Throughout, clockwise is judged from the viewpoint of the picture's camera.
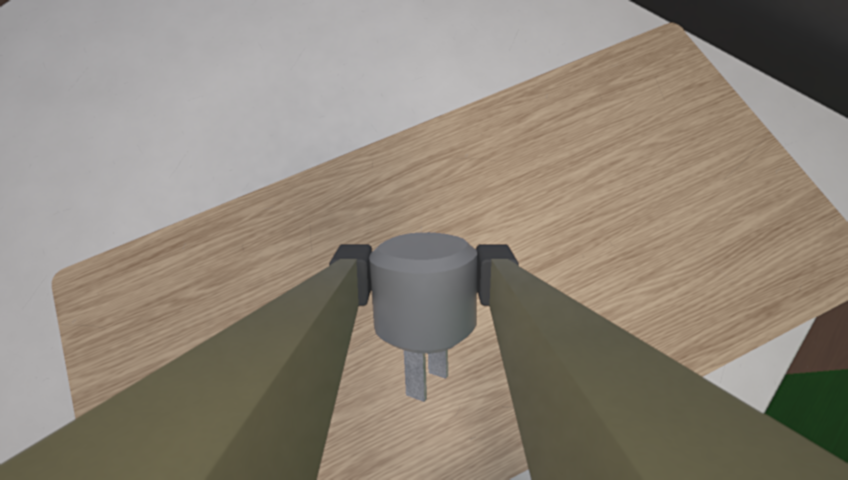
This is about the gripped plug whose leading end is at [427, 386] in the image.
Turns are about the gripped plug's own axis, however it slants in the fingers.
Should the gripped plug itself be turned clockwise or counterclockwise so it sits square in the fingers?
Counterclockwise
